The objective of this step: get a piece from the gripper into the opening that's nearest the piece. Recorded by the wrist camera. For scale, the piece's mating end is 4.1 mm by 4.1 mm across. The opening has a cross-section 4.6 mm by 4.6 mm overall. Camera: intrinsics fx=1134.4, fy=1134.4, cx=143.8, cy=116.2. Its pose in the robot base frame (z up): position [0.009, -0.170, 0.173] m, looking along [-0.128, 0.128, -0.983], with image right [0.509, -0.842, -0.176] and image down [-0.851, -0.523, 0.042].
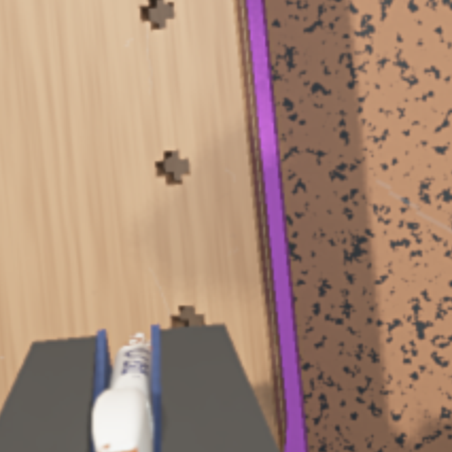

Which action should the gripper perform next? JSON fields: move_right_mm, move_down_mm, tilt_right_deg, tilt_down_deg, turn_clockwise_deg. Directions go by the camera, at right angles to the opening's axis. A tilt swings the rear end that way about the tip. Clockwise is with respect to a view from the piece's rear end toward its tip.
{"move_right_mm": 4.5, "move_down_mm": -1.1, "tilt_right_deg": -8, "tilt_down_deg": -4, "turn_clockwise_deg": 3}

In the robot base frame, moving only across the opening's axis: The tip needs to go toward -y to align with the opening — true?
yes

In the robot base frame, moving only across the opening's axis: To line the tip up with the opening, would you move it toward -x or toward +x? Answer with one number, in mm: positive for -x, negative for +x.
-3

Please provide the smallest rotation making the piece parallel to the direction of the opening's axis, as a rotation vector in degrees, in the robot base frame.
[-9, -1, 0]

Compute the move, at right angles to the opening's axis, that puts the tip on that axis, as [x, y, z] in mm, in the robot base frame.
[3.3, -3.3, 0.0]
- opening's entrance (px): [188, 322]
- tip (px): [140, 347]
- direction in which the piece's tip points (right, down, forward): [0.04, -0.11, 0.99]
